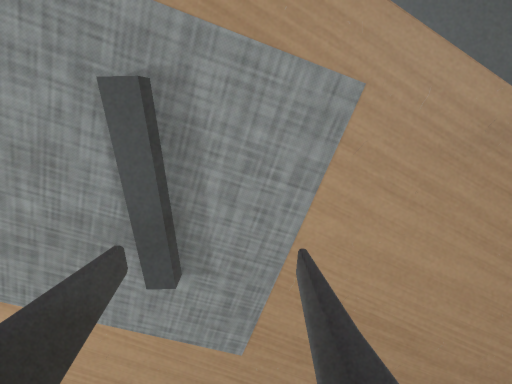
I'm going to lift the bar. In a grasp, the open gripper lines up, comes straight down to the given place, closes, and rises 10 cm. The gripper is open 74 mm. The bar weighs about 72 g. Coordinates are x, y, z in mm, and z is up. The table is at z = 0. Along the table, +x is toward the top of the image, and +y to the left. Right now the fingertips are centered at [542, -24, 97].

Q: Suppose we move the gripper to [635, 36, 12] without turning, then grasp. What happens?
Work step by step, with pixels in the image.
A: Open fingertips: [67, 49] and [187, 53]
Their height above the table: 12 mm
Way in: clear.
Between the pads: nothing. They close 7 mm to the side of it.
Answer: The fingers miss it, and close on air.
